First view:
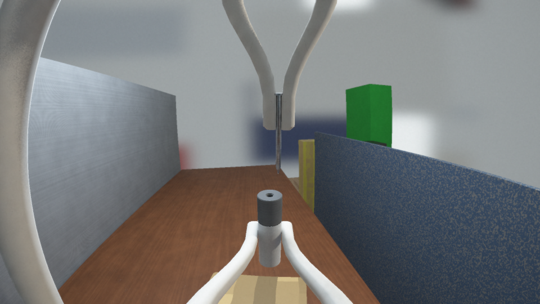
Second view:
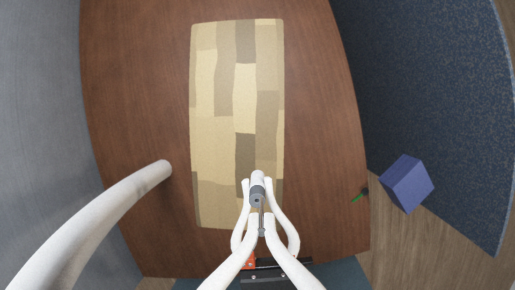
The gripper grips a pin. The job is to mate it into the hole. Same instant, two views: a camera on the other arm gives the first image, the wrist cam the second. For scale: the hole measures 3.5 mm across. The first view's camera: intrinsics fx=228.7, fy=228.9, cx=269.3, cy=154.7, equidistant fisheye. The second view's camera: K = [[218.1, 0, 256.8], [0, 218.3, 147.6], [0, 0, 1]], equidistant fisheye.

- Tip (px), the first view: (278, 173)
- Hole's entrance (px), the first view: (269, 194)
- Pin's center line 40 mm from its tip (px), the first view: (278, 104)
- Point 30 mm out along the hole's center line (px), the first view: (269, 142)
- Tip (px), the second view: (261, 195)
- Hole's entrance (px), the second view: (257, 201)
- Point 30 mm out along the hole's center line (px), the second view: (256, 222)
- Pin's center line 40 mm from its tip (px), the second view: (261, 226)
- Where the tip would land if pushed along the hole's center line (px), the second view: (261, 190)
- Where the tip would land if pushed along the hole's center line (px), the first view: (277, 187)
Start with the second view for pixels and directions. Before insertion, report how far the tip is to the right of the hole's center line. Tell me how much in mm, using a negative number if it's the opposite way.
3.6
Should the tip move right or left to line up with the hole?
Left
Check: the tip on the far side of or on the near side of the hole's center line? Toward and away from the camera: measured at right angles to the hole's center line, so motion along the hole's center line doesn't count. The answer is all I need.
Near side
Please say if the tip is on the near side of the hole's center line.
Yes
